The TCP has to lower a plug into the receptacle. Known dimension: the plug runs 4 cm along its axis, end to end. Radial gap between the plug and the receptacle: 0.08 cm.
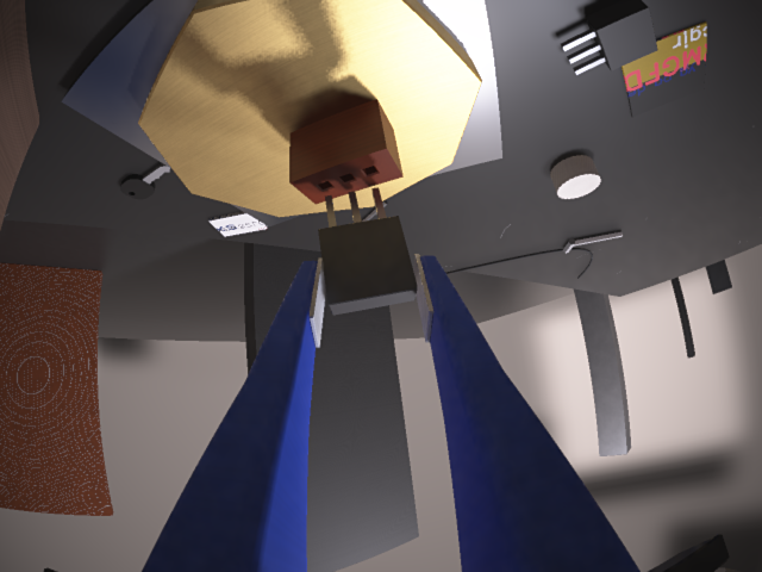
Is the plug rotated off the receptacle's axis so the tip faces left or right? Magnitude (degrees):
left, 4°
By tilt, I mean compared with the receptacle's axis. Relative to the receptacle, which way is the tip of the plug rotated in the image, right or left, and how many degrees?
Left, 4 degrees
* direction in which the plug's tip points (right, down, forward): [-0.19, -0.90, 0.39]
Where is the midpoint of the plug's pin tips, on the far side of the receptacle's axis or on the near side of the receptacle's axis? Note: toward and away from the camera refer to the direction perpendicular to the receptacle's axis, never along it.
far side
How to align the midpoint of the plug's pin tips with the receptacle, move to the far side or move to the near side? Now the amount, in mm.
near side, 6.5 mm
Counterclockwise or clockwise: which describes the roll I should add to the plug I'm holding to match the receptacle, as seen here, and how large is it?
Counterclockwise, 21°.
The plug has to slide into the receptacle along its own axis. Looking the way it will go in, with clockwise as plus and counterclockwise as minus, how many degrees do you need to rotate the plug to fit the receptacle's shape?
-21°
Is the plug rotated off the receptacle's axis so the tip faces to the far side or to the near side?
far side
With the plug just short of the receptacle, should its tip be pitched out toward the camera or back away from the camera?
Out toward the camera
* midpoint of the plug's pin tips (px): (351, 193)
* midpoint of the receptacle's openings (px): (347, 179)
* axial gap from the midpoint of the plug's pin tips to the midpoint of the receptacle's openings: 1.8 mm
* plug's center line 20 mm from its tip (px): (361, 243)
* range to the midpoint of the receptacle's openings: 11.3 cm
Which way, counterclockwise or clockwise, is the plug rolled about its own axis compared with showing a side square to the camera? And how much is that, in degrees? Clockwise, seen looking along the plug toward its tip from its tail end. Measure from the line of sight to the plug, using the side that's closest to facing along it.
clockwise, 3°
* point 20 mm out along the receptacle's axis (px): (353, 234)
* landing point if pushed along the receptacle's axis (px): (351, 189)
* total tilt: 8°
